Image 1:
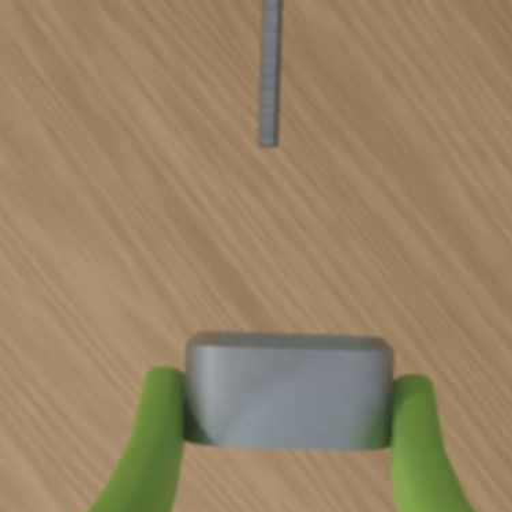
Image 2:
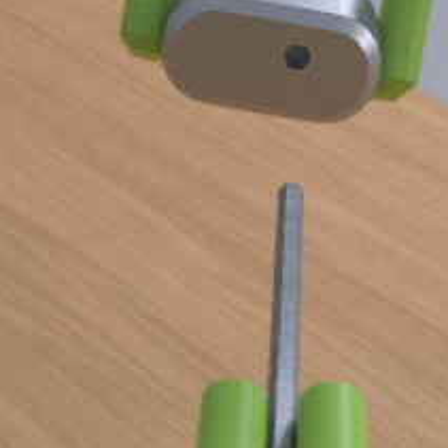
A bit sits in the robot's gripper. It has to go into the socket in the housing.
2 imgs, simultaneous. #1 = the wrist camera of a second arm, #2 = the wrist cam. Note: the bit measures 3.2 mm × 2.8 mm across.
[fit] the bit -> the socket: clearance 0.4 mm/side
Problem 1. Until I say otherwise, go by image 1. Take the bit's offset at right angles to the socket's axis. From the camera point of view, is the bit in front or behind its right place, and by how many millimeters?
Behind, 6.7 mm
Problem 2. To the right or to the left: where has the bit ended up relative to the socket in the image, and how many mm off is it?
To the left, 0.7 mm
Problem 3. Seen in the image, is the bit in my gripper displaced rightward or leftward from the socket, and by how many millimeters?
Leftward, 0.7 mm
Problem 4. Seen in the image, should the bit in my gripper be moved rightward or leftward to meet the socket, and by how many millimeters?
Rightward, 0.7 mm
